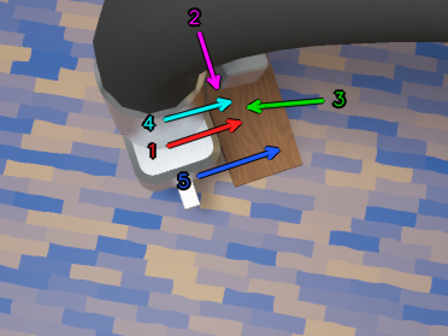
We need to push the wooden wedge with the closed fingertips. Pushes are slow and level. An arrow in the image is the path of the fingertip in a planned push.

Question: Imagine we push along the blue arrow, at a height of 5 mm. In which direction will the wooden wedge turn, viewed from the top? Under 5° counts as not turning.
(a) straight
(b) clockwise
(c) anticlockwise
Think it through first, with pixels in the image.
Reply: The push goes from (199, 176) to (277, 150).
In the image, it goes mostly right.
The center of mass is at (245, 106).
The push's line passes below the center of mass.
Pushing right, below the center of mass, turns it counterclockwise.
Answer: c
